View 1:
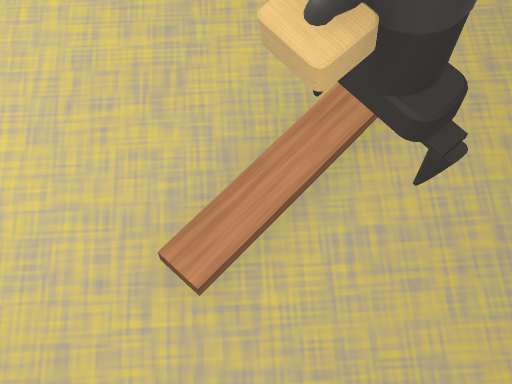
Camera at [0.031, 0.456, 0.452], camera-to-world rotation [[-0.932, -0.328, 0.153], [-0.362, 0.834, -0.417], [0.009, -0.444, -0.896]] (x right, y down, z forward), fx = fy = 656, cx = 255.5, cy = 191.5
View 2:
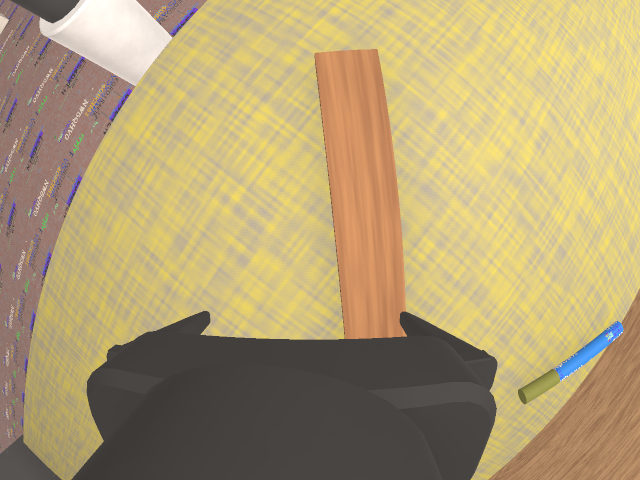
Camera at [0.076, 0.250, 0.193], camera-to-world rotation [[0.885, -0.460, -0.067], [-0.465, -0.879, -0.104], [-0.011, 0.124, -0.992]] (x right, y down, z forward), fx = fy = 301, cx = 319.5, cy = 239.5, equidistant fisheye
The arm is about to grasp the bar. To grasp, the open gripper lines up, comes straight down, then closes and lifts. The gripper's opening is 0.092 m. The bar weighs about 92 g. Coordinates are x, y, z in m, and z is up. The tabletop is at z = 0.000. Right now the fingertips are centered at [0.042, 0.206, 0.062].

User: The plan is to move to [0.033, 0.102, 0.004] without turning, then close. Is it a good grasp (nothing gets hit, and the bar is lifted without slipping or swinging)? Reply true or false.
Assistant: false
